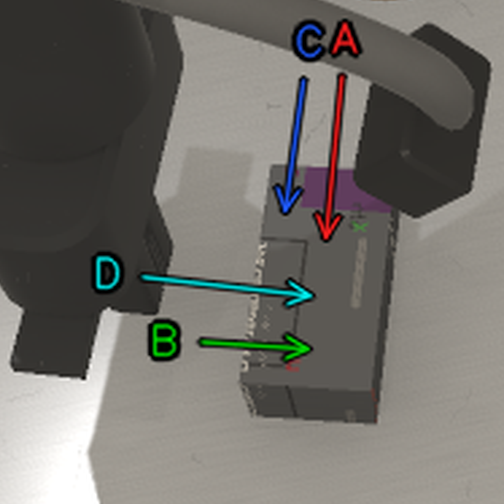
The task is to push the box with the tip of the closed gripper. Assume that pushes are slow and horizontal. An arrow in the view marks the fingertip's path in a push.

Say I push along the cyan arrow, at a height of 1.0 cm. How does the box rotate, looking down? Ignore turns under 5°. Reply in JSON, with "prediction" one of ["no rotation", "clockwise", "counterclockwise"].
{"prediction": "no rotation"}
